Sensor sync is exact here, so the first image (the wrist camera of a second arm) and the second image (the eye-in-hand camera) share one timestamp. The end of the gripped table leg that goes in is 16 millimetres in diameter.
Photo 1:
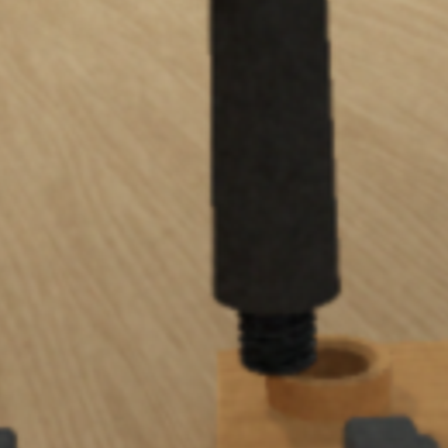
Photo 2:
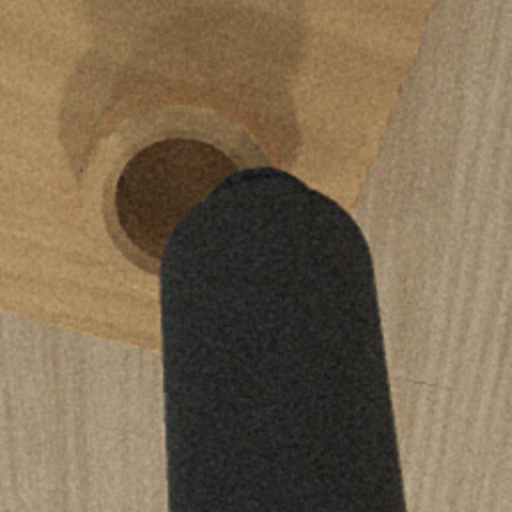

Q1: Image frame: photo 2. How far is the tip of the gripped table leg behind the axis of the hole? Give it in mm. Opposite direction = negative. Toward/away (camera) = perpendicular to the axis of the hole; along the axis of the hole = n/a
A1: +2.5
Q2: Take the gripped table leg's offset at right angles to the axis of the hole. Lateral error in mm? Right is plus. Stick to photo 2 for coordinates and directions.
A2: 9.8 mm
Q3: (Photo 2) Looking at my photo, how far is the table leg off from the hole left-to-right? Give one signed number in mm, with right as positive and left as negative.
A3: +9.8 mm
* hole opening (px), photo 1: (328, 358)
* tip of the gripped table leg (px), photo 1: (278, 361)
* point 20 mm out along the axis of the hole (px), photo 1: (327, 263)
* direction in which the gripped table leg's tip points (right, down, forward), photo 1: [0.06, 0.89, 0.44]
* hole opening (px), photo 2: (181, 208)
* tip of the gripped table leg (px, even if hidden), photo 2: (261, 225)
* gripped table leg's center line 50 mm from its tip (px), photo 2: (281, 451)
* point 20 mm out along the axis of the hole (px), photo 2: (181, 285)
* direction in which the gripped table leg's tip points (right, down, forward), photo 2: [-0.04, -0.66, 0.75]
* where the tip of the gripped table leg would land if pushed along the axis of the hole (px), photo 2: (261, 225)
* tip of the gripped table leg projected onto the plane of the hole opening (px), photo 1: (278, 362)
